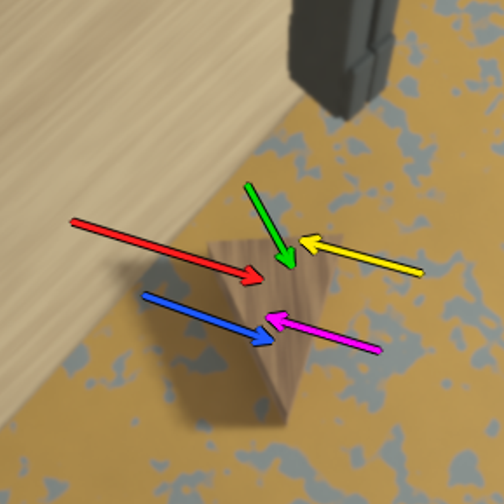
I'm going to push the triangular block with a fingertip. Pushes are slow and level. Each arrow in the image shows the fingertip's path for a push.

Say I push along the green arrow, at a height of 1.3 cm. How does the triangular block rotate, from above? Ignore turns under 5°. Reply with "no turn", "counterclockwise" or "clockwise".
clockwise
